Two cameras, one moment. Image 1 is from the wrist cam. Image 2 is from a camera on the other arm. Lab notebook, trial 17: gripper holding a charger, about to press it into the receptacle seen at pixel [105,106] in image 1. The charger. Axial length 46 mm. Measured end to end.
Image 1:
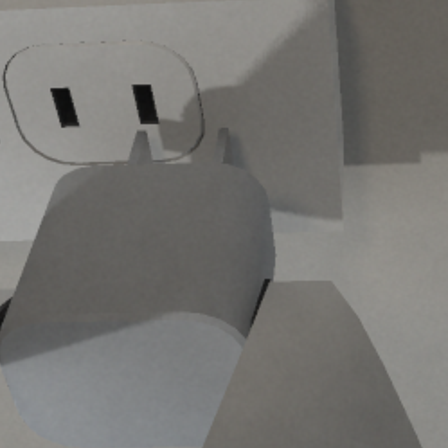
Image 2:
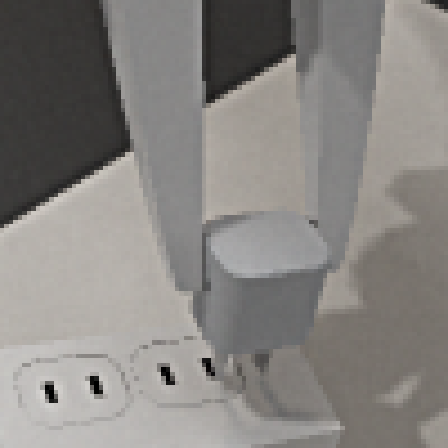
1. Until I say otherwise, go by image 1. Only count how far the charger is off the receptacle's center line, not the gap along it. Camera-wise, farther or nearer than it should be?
Farther

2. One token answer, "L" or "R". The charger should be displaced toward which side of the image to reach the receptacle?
L

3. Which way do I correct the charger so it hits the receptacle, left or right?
left

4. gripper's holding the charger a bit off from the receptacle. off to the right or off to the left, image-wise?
to the right

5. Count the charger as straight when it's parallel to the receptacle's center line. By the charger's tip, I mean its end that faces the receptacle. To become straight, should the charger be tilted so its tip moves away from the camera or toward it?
It should be tilted so its tip moves toward the camera.
